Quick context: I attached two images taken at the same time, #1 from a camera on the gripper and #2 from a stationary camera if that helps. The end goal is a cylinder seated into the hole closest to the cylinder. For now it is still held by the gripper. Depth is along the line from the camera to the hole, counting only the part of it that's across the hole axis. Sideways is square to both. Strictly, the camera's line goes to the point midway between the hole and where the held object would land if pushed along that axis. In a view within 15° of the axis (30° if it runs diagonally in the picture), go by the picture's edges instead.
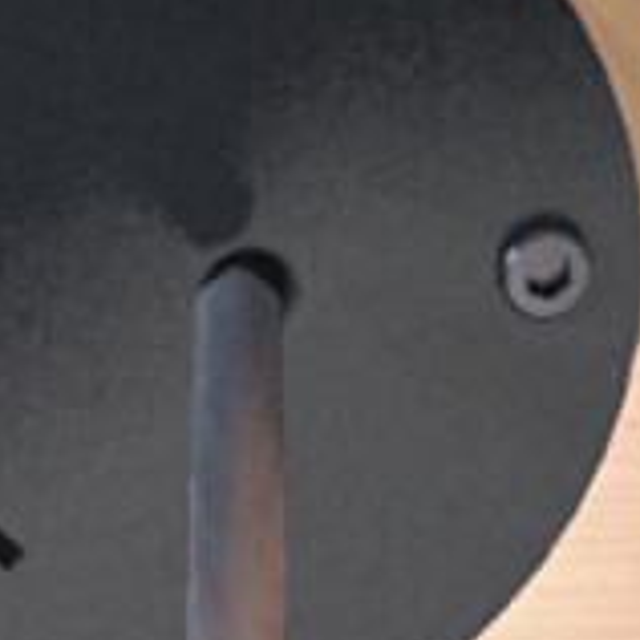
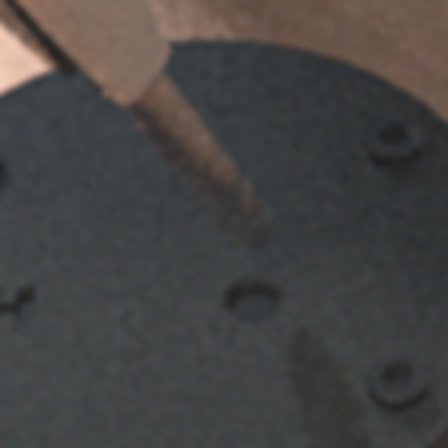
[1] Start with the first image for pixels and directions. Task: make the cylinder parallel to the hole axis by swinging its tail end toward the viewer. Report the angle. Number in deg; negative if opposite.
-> 15.2
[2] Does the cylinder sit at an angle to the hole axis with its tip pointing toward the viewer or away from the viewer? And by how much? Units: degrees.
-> toward, 15.2 degrees
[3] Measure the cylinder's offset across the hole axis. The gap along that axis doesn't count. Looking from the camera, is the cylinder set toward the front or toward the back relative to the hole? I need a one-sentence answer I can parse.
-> It is set toward the front.
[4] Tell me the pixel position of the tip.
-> (237, 276)
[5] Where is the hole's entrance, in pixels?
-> (249, 294)
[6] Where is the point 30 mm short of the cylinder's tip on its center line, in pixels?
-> (237, 607)
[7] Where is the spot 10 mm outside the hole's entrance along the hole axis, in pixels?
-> (271, 349)
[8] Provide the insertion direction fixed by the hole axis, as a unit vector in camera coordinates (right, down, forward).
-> [-0.14, -0.50, 0.85]
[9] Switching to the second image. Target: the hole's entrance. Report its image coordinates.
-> (253, 299)
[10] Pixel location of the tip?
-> (260, 240)
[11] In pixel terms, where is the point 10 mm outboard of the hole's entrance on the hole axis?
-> (244, 237)
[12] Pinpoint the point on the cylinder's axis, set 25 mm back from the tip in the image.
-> (165, 116)
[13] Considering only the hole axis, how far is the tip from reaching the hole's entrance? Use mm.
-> 5.5 mm
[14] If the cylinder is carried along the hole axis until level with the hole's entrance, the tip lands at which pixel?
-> (264, 273)
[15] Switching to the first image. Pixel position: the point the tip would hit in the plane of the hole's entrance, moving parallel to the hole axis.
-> (226, 247)
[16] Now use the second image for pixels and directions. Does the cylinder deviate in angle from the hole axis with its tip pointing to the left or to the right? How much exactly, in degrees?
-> right, 19.5 degrees
